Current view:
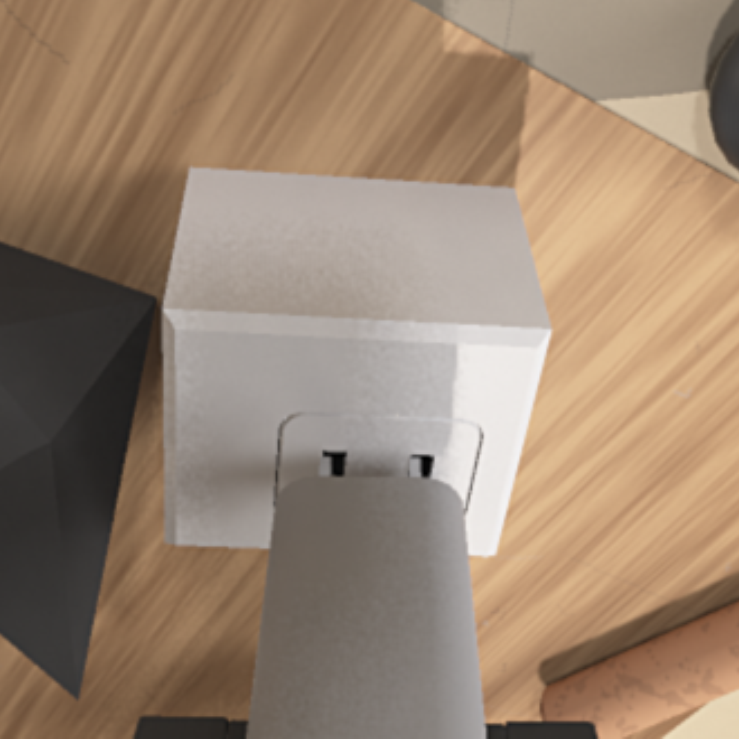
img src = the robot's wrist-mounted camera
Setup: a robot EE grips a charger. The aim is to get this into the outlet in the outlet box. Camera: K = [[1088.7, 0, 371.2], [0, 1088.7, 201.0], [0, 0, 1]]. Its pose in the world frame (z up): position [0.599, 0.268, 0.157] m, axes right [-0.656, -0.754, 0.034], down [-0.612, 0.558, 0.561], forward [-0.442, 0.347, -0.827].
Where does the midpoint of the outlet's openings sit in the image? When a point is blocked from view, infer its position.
(376, 472)
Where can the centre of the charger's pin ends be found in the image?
(369, 472)
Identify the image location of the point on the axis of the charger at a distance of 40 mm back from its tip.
(366, 716)
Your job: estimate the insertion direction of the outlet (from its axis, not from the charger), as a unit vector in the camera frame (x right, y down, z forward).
[-0.03, -0.56, 0.83]
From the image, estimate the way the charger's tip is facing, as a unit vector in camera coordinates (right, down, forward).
[0.01, -0.46, 0.89]
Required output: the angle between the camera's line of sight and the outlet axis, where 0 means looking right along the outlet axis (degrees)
48°
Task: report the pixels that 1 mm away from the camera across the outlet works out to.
4.7
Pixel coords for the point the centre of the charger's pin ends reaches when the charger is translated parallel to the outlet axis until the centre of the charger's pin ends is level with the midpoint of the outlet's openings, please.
(369, 468)
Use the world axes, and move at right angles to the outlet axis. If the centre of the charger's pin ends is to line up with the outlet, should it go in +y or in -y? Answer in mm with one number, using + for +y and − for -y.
-0.1
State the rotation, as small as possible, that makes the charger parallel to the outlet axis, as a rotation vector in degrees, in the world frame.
[-3, -7, 0]
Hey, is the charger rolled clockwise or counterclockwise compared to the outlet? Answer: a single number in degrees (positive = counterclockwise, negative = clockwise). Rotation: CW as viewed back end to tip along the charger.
5
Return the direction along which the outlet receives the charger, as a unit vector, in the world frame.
[0.00, 0.00, -1.00]
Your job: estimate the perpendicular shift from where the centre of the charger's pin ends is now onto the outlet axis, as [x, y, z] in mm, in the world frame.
[-1.3, -0.1, 0.0]
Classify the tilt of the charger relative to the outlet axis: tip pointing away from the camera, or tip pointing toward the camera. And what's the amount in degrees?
away, 7°
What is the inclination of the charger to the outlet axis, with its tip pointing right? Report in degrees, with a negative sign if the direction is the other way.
2
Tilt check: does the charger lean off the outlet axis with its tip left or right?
right
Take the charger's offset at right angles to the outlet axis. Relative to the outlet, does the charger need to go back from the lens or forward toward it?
Back from the lens, 0.9 mm.
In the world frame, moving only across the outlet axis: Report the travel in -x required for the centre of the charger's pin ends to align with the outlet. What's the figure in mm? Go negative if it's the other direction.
1.3
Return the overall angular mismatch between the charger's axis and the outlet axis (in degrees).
7°
